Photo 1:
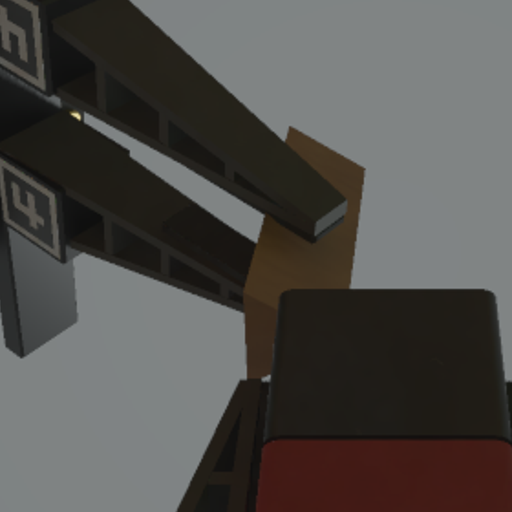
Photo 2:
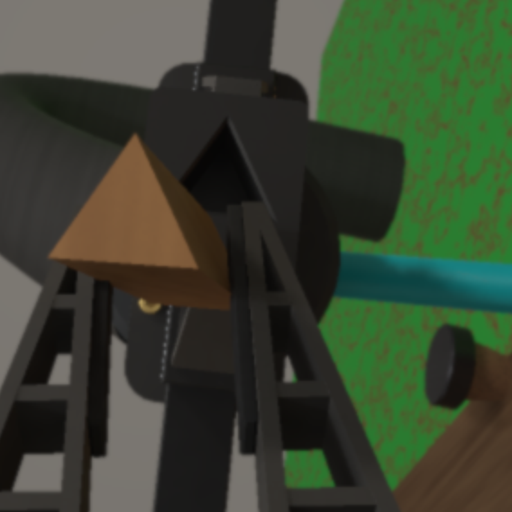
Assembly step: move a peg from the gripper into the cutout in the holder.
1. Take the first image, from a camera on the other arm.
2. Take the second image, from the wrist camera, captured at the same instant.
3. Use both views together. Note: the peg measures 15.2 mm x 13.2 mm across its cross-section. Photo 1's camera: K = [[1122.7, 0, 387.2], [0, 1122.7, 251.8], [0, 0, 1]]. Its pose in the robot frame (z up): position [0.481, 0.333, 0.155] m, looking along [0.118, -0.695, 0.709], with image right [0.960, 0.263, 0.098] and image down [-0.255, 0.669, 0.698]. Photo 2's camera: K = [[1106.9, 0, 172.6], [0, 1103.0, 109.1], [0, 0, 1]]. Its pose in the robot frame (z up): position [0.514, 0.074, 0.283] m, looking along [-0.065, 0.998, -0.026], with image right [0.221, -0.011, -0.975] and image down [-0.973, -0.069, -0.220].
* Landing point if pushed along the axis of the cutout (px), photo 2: (205, 278)
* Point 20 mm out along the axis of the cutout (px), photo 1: (387, 259)
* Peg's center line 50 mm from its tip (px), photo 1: (313, 172)
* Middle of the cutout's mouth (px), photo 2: (221, 181)
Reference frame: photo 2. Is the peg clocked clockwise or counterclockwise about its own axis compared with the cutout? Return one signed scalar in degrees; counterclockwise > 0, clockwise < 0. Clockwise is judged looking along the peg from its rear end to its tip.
+1.5
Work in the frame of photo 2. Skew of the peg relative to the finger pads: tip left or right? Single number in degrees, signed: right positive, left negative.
+10.2
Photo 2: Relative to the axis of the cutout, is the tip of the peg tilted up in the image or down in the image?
Down
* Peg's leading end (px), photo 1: (277, 341)
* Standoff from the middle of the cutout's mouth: 4.0 mm
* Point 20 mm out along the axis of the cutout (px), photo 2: (224, 160)
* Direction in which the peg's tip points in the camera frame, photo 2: [0.18, 0.26, 0.95]
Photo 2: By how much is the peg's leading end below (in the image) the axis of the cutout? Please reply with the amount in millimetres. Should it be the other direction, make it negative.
+14.6
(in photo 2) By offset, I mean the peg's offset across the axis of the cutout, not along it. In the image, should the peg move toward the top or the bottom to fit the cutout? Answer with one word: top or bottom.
top
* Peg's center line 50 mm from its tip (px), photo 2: (132, 222)
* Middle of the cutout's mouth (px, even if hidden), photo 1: (387, 358)
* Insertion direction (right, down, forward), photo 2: [0.02, 0.20, 0.98]
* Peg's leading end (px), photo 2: (205, 277)
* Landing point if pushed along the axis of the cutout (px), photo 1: (275, 362)
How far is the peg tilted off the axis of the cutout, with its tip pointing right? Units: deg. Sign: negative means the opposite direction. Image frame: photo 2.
+9.0
